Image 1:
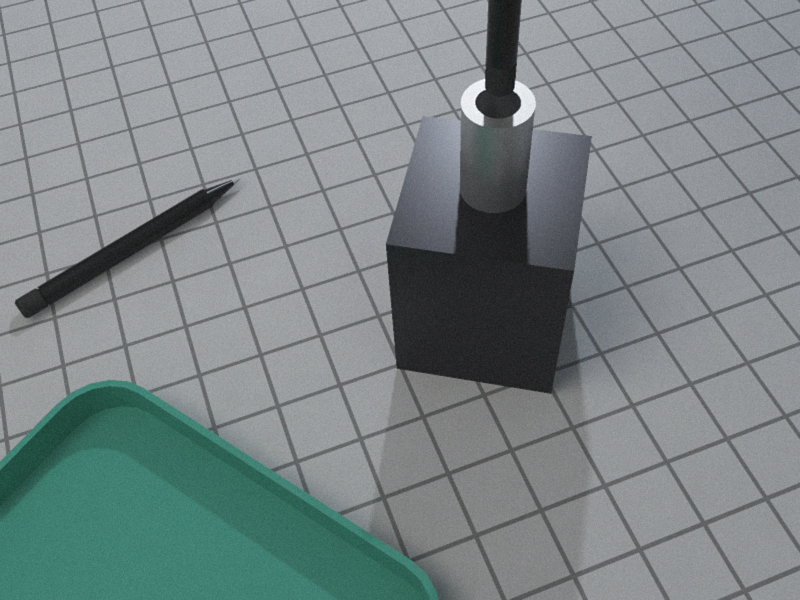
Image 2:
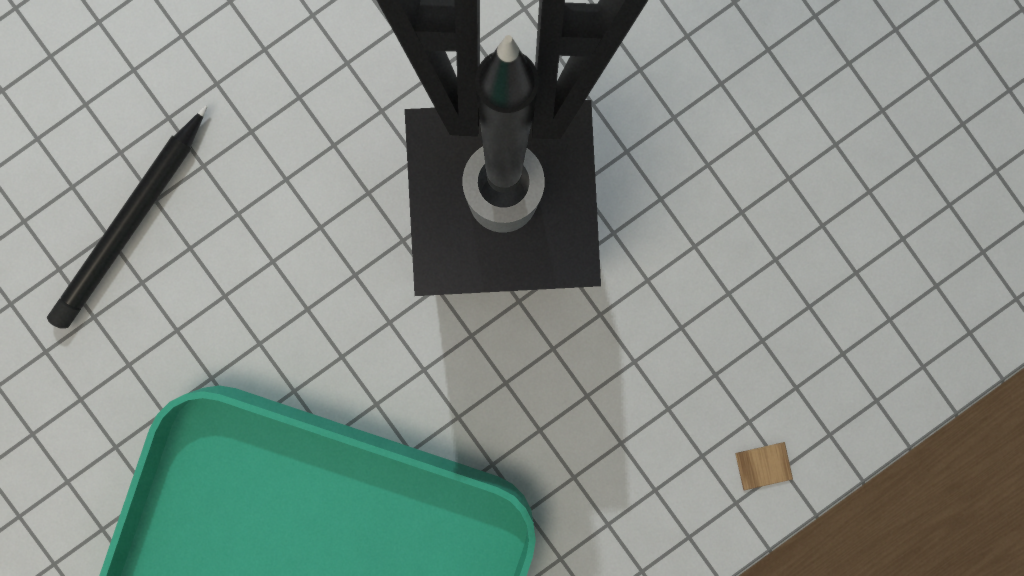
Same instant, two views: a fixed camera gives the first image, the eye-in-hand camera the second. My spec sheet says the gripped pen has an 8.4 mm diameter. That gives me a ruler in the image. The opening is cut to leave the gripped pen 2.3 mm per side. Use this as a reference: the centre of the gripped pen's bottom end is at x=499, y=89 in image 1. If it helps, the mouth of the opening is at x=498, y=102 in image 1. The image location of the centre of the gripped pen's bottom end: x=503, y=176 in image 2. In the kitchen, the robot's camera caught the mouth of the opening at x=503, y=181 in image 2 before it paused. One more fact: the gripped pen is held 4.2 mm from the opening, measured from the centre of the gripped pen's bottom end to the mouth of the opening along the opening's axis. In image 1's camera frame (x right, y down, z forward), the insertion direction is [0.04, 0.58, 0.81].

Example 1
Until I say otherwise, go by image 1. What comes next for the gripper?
It's lined up and straight, so push it straight in.

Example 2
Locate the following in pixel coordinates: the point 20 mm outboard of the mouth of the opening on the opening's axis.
x=501, y=44

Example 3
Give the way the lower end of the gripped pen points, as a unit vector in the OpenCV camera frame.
[0.04, 0.58, 0.81]

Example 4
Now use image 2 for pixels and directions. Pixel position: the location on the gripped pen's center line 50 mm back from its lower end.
x=505, y=135

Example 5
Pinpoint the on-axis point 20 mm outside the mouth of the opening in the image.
x=503, y=169

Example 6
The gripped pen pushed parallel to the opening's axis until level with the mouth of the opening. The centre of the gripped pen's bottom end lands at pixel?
x=503, y=178

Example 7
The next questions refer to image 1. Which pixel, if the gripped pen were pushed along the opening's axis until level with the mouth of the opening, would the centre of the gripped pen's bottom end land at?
x=498, y=100
